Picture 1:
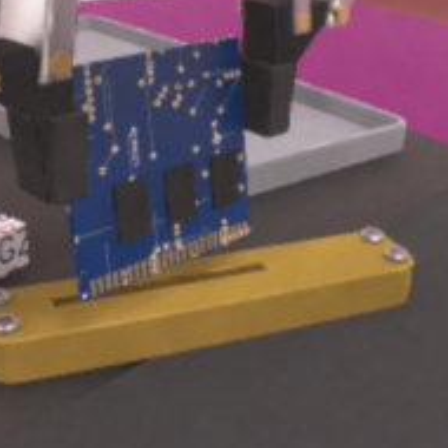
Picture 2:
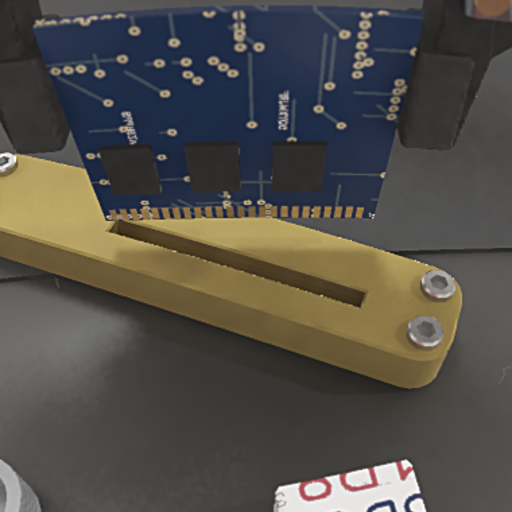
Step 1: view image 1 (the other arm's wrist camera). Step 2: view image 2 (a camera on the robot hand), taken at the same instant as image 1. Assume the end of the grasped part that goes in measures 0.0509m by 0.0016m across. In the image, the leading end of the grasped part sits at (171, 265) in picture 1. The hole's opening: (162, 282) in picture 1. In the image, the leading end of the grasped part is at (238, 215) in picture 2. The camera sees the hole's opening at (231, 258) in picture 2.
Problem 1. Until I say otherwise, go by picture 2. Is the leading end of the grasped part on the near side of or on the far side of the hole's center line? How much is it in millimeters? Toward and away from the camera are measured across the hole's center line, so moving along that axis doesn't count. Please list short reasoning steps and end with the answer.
Picture 2: bottom at (238, 215), hole at (231, 258)
Picture 1: bottom at (171, 265), hole at (162, 282)
Let g be the gap along the axis, d the offset away from picture 2's camera, and s the offset to the right in picture 2
s ≈ 1.8 mm
In picture 2 it looks 8.1 mm out along the axis: 0.63 g + 0.77 d - 0.01 s = 8.1
In picture 1 it looks 4.0 mm out along the axis: 0.87 g - 0.35 d - 0.35 s = 4.0
Solving: g = 7.2 mm, d = 4.7 mm
=> 4.7 mm to the far side

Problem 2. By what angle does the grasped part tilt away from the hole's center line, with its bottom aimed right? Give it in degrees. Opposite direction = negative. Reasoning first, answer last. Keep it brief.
Bottom at (238, 215)
30 mm back along its center line: (231, 106)
If it were straight, that would be at (233, 85)
The difference has a component of 3.5 px left
At about 6.59 px/mm, that's 3.5 / 6.59 = 0.5 mm
Its tail end leans asin(0.5 / 30) = 1° that way, so its bottom points right
=> 1

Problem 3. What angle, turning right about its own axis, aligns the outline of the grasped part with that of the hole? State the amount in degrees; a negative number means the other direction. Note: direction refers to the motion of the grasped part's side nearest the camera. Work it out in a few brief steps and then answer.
Across its bottom, its midline runs from (109, 218) to (369, 215)
Matched to the hole, that would run from (123, 180) to (364, 256)
So it's rolled about 21° right
=> -21

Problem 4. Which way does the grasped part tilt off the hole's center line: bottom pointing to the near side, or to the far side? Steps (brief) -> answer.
Bottom at (238, 215)
30 mm back along its center line: (231, 106)
If it were straight, that would be at (233, 85)
The difference has a component of 18.6 px to the near side
At about 3.78 px/mm, that's 18.6 / 3.78 = 4.9 mm
Its tail end leans asin(4.9 / 30) = 9° that way, so its bottom points to the far side
=> far side
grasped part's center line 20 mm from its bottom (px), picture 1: (163, 180)
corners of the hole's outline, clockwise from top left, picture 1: (51, 297), (259, 261), (266, 268), (55, 305)
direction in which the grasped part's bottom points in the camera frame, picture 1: [0.07, 0.94, 0.33]
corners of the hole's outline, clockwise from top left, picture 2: (116, 217), (366, 291), (360, 306), (107, 230)
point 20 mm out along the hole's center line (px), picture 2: (226, 183)
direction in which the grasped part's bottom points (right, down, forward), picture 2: [0.01, 0.35, 0.94]
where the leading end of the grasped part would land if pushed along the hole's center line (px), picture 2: (239, 239)
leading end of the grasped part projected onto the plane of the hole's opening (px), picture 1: (170, 292)
